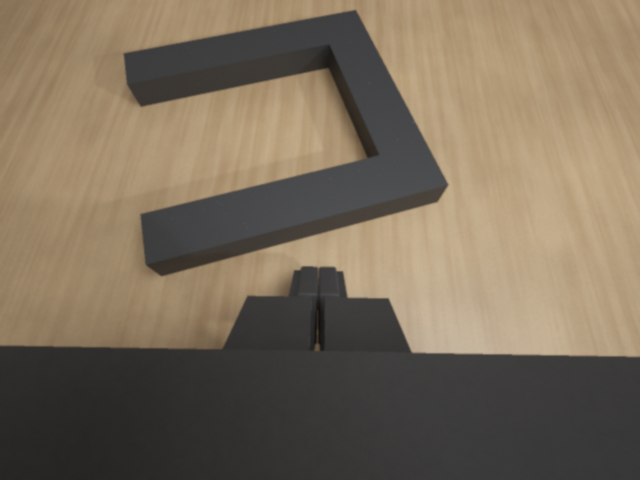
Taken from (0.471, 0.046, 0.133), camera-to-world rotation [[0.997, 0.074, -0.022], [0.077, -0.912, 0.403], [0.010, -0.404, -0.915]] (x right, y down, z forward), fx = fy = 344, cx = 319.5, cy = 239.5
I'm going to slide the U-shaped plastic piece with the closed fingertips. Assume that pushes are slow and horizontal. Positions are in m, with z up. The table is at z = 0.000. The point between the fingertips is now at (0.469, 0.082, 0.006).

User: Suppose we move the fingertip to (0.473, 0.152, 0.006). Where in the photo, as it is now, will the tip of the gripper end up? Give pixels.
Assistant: (340, 141)

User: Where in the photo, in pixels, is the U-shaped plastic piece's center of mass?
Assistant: (296, 118)

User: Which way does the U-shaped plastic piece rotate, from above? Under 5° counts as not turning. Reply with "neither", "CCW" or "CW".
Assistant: CCW

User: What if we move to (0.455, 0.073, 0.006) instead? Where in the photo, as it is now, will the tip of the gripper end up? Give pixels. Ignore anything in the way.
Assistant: (279, 307)

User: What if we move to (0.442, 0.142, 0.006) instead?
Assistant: (271, 155)
